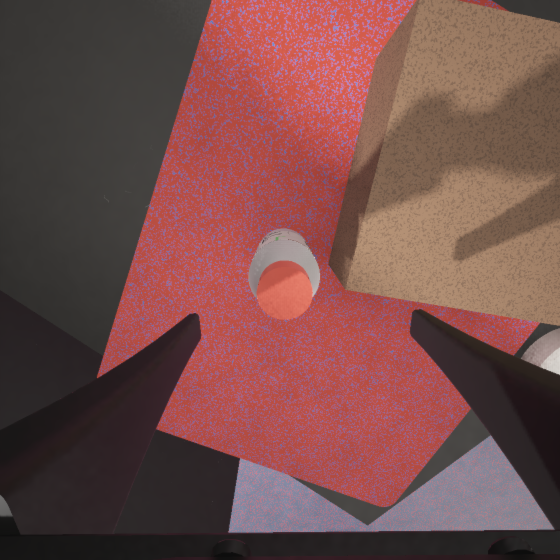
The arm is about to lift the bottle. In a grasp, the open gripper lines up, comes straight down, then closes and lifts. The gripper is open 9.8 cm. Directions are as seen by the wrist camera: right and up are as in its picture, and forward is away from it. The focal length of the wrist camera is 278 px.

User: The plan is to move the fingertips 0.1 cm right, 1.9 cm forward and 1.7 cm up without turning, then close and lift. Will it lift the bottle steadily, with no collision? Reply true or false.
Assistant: true

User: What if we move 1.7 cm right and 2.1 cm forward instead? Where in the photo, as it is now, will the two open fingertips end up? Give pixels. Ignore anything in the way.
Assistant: [242, 319] and [423, 316]

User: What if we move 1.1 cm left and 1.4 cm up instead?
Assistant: [177, 295] and [387, 291]
